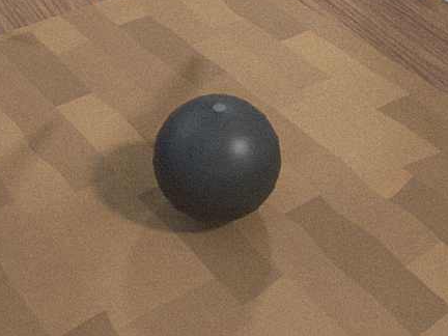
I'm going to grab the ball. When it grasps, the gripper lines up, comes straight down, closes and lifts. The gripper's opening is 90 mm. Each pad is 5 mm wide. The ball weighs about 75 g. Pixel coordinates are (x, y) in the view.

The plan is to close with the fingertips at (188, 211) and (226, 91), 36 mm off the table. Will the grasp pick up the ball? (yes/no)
yes
